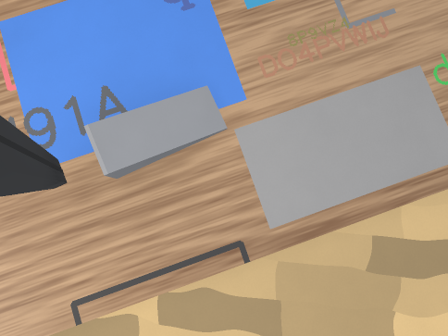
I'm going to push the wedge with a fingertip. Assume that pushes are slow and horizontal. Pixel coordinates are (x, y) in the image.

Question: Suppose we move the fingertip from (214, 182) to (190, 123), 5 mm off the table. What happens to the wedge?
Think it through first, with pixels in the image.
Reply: In the image, it goes mostly up.
The center of mass is at (145, 135).
The push's line passes right of the center of mass.
Pushing up, right of the center of mass, turns it counterclockwise.
Answer: It slides, and turns counterclockwise by about 25° (seen from above).
